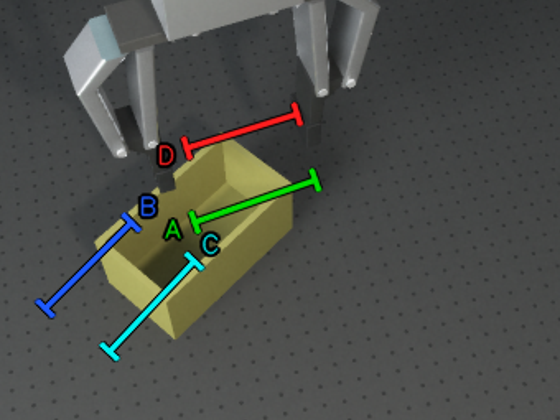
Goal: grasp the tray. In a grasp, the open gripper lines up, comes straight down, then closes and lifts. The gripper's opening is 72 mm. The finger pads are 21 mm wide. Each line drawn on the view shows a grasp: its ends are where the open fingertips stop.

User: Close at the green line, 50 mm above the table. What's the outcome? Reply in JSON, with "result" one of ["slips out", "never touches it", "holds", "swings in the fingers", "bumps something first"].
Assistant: {"result": "never touches it"}
